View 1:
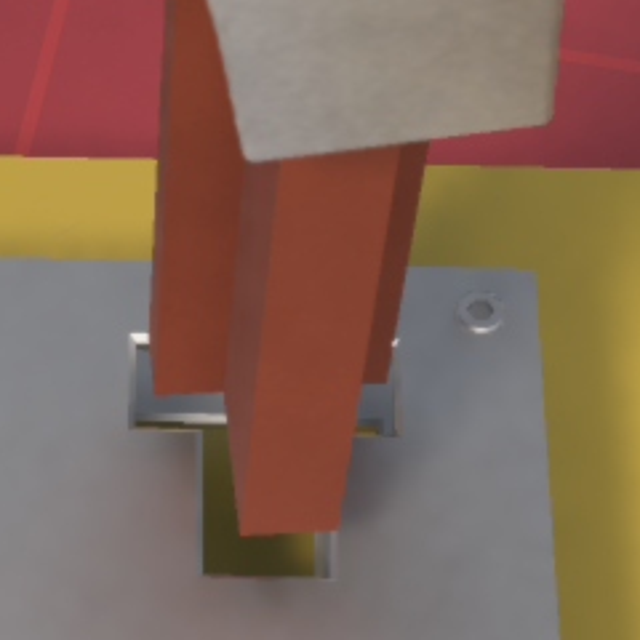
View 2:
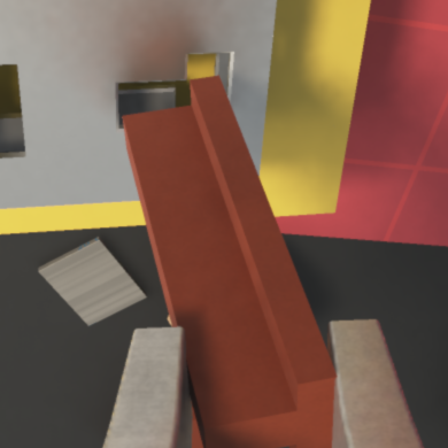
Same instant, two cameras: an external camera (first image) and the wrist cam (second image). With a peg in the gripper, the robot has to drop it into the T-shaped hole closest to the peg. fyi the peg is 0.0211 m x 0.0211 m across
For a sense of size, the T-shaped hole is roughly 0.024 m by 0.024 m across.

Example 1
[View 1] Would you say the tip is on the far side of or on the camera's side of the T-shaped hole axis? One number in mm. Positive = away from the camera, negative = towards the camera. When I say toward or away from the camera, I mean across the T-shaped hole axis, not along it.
-1.0

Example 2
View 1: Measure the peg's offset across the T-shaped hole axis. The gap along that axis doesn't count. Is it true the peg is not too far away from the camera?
Yes
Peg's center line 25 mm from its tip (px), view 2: (195, 196)
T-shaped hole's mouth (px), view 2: (173, 105)

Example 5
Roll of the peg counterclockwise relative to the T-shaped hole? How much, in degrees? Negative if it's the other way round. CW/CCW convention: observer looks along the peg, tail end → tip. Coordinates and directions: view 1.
5.4

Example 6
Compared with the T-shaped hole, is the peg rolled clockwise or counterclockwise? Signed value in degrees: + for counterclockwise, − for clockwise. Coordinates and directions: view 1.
5.4
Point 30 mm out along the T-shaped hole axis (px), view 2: (194, 188)
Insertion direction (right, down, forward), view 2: [-0.18, -0.71, 0.69]
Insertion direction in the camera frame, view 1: [0.04, 0.52, 0.85]
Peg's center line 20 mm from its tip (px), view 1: (290, 308)

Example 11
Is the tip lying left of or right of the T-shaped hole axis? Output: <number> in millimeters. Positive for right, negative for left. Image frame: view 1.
0.6

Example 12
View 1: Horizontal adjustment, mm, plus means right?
-0.6 mm
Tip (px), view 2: (173, 125)
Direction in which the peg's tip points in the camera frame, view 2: [-0.22, -0.70, 0.68]
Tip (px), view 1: (275, 430)
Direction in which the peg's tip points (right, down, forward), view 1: [0.04, 0.56, 0.83]
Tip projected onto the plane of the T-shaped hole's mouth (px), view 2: (168, 107)
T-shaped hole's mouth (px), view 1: (265, 455)

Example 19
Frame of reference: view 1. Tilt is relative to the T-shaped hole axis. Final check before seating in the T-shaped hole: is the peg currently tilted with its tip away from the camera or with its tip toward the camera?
It is tilted with its tip 2.5° toward the camera.
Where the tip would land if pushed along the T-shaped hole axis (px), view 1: (270, 465)
